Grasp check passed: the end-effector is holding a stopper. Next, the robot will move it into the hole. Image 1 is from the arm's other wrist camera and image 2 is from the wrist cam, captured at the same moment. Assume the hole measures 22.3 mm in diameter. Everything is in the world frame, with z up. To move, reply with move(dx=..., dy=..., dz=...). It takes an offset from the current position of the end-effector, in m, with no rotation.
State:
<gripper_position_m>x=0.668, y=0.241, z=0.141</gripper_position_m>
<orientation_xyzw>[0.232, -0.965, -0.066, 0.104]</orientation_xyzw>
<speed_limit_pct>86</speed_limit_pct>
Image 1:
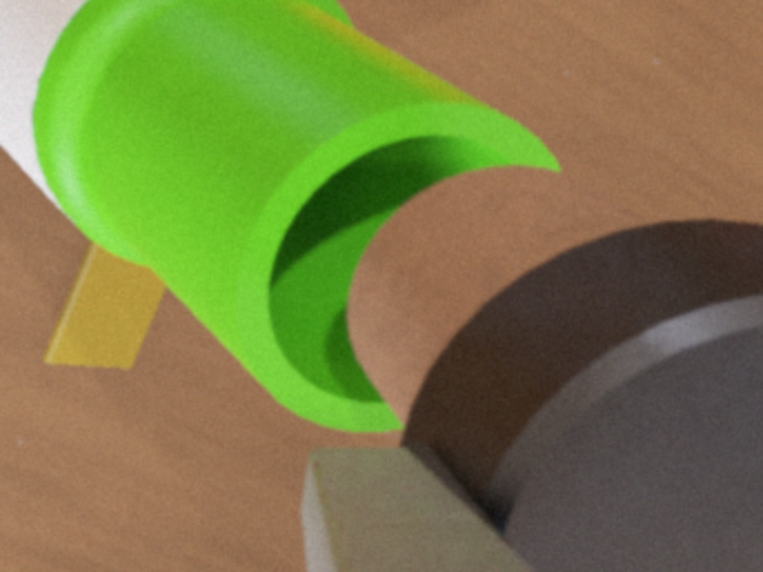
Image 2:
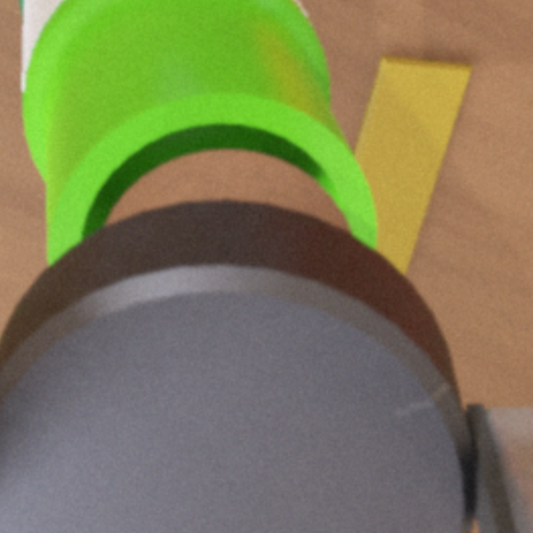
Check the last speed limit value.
86%

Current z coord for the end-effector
0.141 m
